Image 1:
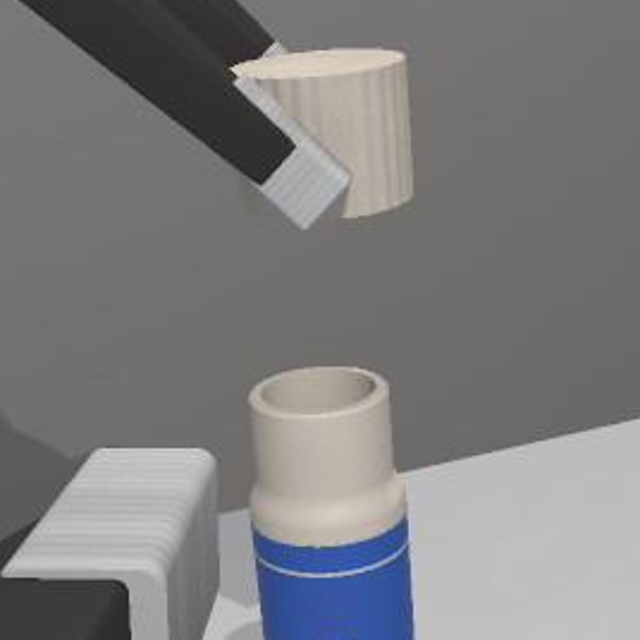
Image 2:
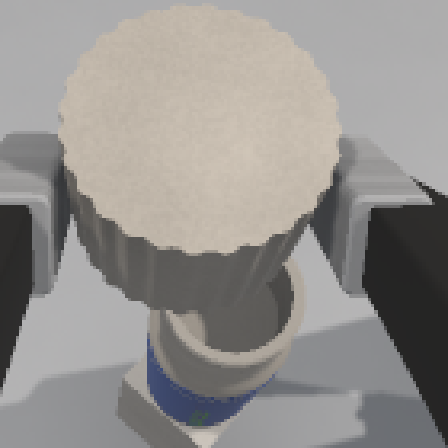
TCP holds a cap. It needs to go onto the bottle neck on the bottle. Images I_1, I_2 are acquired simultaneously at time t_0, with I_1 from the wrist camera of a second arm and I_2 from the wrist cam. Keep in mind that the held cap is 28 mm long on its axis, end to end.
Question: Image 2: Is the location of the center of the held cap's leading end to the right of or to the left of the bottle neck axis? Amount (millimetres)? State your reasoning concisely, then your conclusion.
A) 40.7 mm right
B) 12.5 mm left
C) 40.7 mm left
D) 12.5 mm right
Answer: Leading end at (187, 204), bottle neck at (234, 294)
Gap along the axis ≈ 38.4 mm
Pushed straight on, it lands at (177, 276)
Its miss has a component of 60.4 px left
Scale that way ≈ 4.82 px/mm
Offset = 60.4 / 4.82 = 12.5 mm
So: B
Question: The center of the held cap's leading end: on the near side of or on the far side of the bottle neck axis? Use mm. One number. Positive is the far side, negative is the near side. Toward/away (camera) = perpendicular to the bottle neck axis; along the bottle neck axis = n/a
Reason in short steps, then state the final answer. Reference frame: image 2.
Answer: Image 2: leading end at (187, 204), bottle neck at (234, 294)
Image 1: leading end at (327, 199), bottle neck at (318, 389)
Let g be the gap along the axis, d the offset away from image 2's camera, and s the offset to the right in image 2
s ≈ -12.5 mm
In image 2 it looks 10.5 mm out along the axis: 0.3 g + 0.94 d + 0.13 s = 10.5
In image 1 it looks 39.9 mm out along the axis: 0.94 g - 0.14 d - 0.32 s = 39.9
Solving: g = 38.3 mm, d = 0.7 mm
So: 0.7
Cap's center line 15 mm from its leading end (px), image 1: (321, 127)
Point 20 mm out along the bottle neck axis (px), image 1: (310, 300)
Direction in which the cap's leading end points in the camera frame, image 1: [0.08, 0.91, 0.41]
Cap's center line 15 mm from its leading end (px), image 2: (194, 163)
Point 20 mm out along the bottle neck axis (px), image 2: (247, 263)
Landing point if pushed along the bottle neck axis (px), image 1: (340, 369)
